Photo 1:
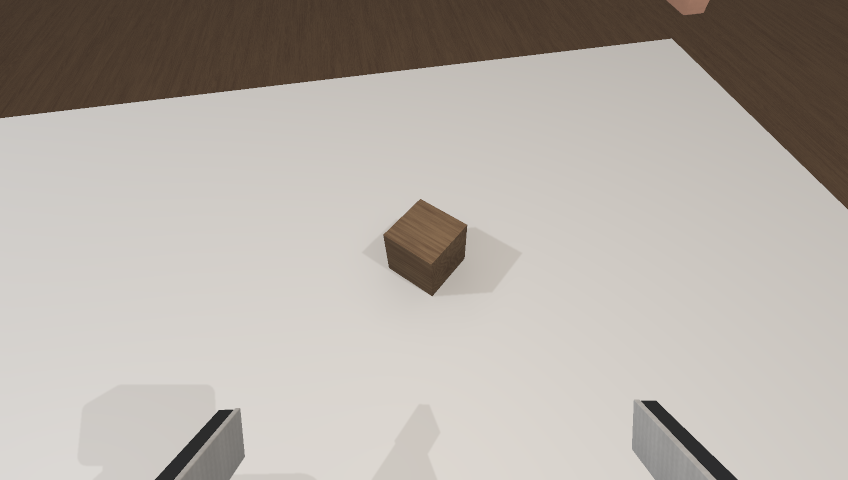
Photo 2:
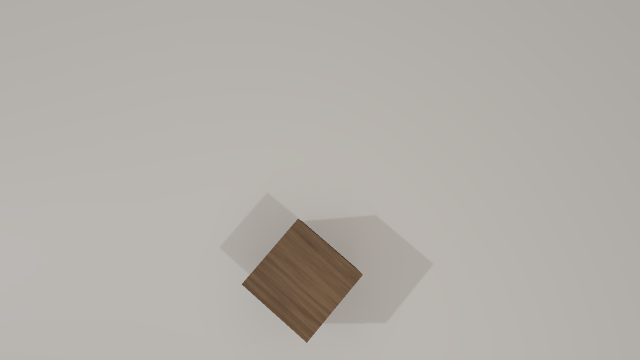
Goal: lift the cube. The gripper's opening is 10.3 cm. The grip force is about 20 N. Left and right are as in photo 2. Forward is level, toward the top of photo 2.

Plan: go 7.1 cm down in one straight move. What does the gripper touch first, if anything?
Nothing
